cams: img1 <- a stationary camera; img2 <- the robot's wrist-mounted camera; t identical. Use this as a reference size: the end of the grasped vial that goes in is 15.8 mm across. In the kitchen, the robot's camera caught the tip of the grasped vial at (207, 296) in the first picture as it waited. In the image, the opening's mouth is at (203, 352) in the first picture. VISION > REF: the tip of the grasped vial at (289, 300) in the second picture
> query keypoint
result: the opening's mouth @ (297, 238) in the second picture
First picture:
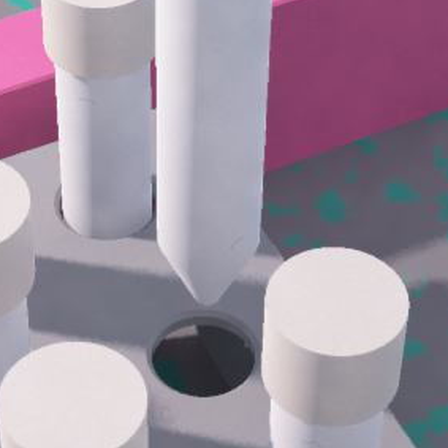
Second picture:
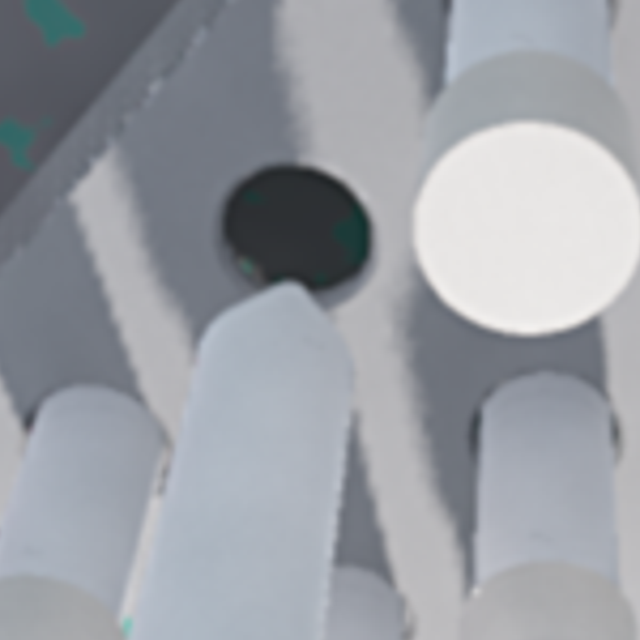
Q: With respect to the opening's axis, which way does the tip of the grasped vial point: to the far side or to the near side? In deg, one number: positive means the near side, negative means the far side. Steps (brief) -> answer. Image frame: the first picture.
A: Tip at (207, 296)
50 mm back along its center line: (212, 60)
If it were straight, that would be at (212, 61)
The difference has a component of 0.3 px to the far side
At about 4.78 px/mm, that's 0.3 / 4.78 = 0.1 mm
Its tail end leans asin(0.1 / 50) = 0° that way
Answer: 0
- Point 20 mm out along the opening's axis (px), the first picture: (204, 271)
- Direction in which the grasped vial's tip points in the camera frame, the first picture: [0.00, 0.71, 0.70]
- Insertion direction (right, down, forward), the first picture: [0.00, 0.71, 0.70]
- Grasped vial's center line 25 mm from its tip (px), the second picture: (265, 427)
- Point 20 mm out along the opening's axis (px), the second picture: (280, 329)
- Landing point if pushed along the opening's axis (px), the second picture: (301, 233)
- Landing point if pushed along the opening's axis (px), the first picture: (205, 356)
